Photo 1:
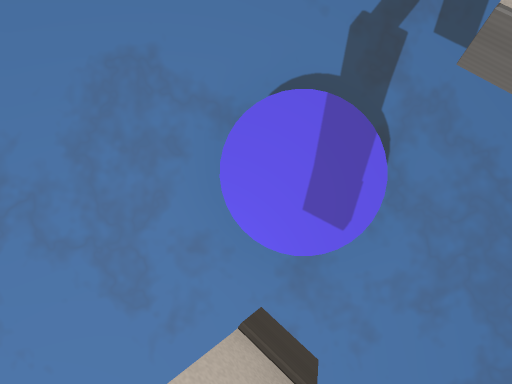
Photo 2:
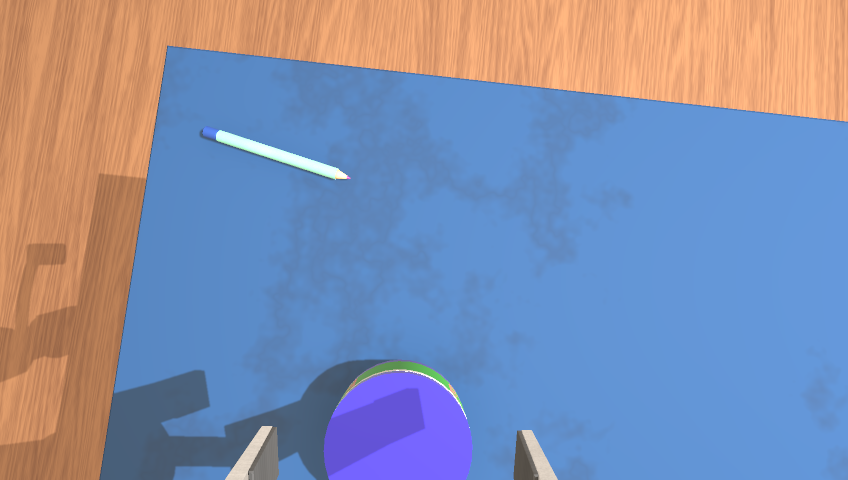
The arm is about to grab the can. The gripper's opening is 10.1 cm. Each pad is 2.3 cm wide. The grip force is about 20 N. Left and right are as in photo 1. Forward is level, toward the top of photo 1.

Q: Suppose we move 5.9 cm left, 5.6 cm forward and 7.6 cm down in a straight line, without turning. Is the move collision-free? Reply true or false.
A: true
